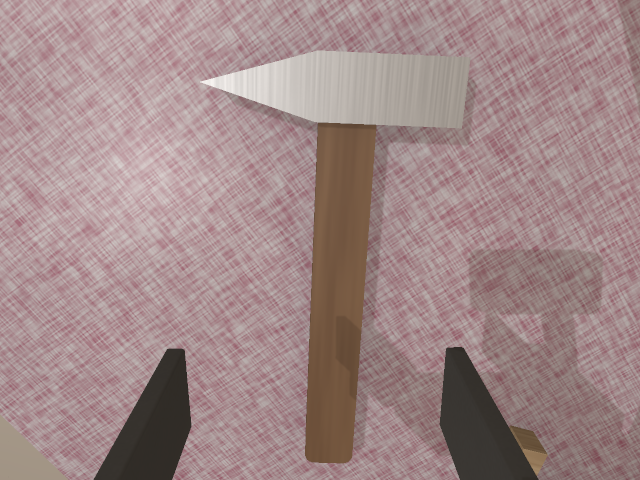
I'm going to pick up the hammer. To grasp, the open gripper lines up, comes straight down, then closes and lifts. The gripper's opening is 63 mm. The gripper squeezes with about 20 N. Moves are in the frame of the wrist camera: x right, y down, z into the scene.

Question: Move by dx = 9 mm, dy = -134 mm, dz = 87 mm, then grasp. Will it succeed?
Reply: No

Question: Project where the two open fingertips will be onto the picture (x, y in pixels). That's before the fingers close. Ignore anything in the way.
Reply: (265, 11) and (413, 11)

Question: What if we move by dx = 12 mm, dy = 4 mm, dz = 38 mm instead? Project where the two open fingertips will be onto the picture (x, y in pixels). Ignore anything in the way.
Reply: (257, 365) and (450, 364)
